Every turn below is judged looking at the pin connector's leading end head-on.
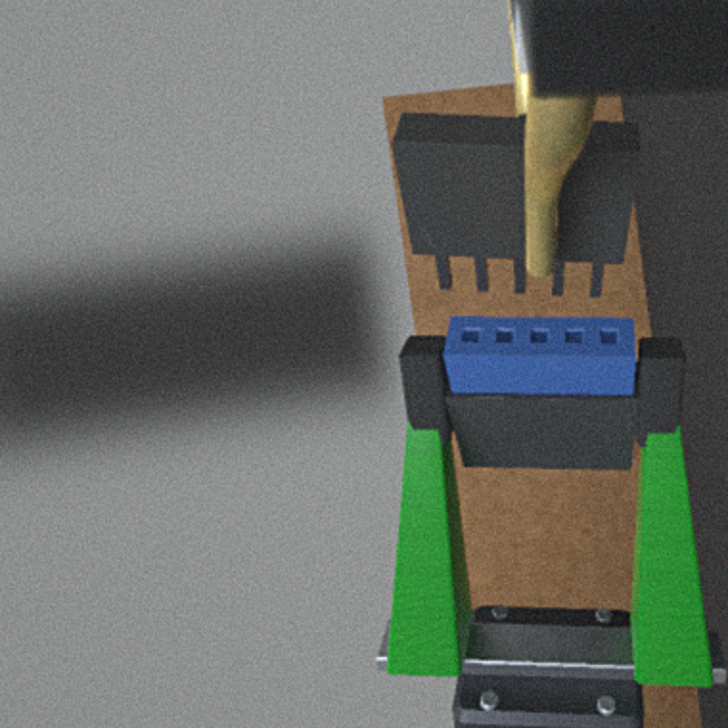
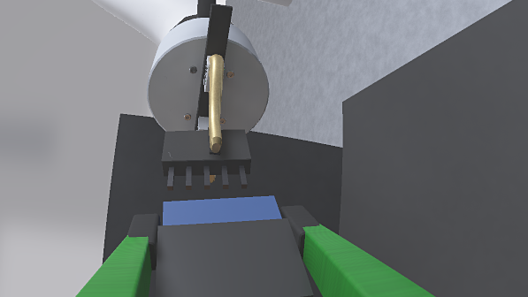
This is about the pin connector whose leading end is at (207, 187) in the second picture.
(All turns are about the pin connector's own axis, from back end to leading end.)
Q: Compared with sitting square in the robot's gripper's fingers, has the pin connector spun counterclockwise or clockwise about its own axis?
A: counterclockwise
